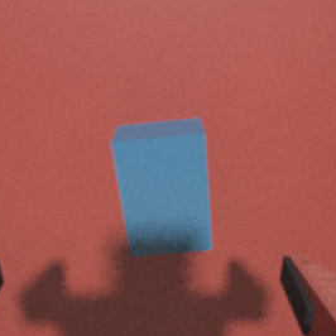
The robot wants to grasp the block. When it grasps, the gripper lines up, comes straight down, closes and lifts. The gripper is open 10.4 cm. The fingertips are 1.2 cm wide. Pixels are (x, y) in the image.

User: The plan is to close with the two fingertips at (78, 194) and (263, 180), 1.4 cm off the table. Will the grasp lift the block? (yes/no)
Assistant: yes
